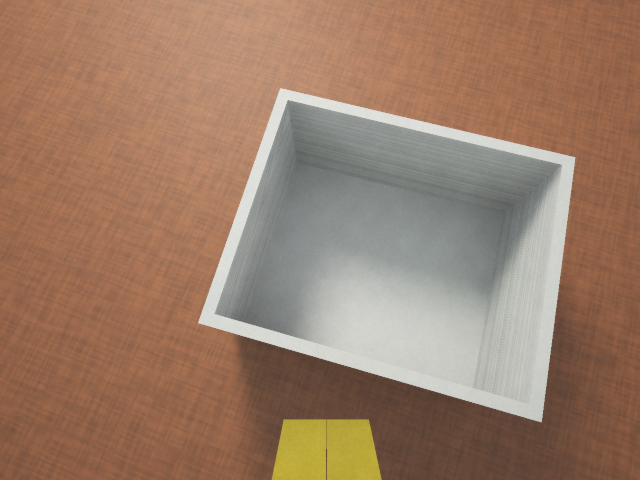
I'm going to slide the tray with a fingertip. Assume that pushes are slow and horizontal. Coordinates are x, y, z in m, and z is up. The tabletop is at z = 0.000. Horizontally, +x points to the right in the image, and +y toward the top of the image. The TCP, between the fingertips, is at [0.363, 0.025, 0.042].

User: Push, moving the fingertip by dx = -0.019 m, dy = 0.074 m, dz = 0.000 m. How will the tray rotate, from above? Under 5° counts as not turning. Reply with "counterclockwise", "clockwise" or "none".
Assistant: clockwise
